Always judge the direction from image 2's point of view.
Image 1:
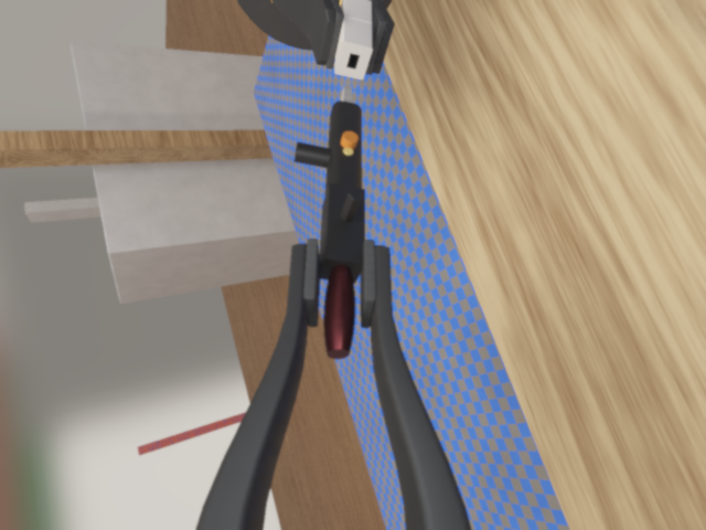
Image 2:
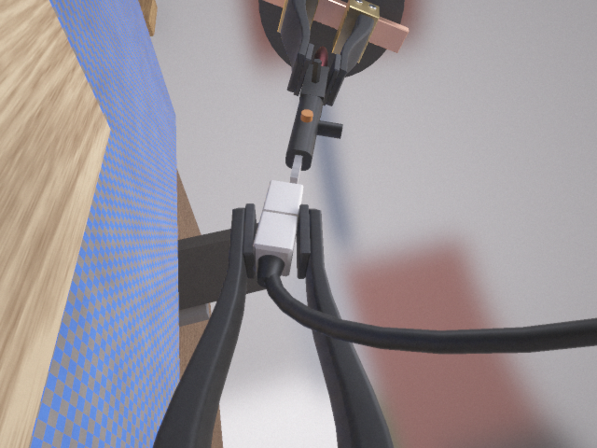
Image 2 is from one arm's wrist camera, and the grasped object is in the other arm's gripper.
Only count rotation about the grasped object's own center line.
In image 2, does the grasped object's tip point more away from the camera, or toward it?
toward
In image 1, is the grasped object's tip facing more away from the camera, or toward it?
away
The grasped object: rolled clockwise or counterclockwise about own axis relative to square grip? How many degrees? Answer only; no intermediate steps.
12 degrees counterclockwise
